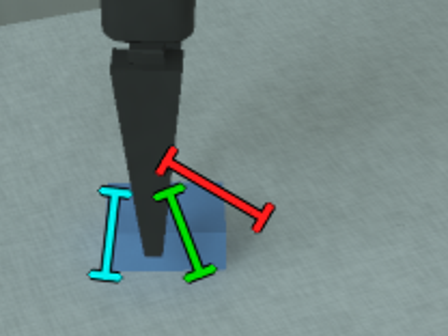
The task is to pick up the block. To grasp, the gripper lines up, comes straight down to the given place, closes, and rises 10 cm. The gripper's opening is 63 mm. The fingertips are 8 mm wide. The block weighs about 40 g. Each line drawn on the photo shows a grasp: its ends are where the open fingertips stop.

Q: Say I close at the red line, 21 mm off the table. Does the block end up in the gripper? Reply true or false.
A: false
